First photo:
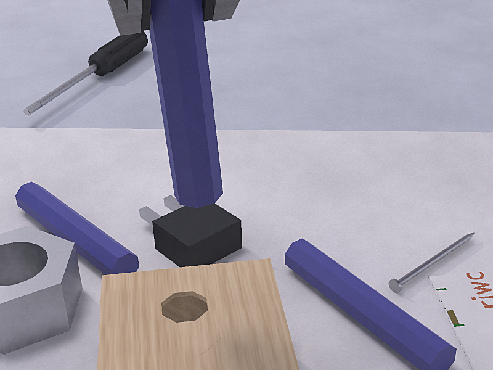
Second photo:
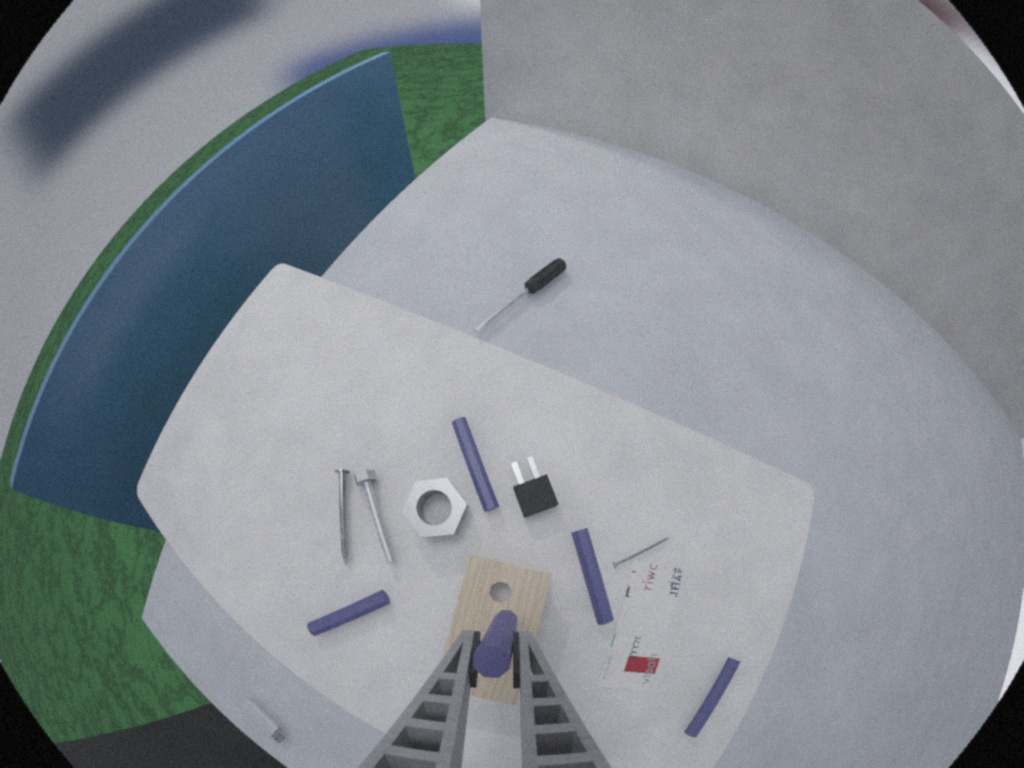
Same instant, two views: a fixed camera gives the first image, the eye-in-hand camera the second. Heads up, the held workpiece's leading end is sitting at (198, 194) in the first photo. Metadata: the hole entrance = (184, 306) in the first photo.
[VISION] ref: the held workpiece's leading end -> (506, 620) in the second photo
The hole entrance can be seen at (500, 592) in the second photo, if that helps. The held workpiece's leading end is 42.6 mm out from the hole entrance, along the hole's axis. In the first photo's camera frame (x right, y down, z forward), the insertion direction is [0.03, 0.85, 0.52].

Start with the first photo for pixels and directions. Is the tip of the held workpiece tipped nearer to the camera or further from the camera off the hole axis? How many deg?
0.2 degrees further

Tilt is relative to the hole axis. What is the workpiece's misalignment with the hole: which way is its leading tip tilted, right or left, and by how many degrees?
Right, 3.0 degrees

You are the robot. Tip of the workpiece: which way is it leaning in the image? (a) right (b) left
a

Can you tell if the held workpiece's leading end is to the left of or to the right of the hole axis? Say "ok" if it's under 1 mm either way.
Right

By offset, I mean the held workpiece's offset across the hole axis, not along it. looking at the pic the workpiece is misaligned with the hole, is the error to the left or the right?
to the right

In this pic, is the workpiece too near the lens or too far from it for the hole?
Too near

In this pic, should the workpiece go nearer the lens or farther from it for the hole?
Farther

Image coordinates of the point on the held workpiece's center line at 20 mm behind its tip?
(189, 124)

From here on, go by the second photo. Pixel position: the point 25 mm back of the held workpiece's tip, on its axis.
(502, 631)

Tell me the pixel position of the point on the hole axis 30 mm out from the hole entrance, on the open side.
(498, 599)

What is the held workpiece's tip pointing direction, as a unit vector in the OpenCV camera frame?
[0.05, 0.43, 0.90]

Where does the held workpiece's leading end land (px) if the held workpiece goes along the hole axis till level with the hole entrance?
(506, 606)

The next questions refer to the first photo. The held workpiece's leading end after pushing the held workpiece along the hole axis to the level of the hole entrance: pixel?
(207, 322)

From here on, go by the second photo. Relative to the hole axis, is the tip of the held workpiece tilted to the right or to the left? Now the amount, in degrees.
2.9 degrees right

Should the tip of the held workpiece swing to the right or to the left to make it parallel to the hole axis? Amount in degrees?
2.9 degrees left

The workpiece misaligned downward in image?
Yes

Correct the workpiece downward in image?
No
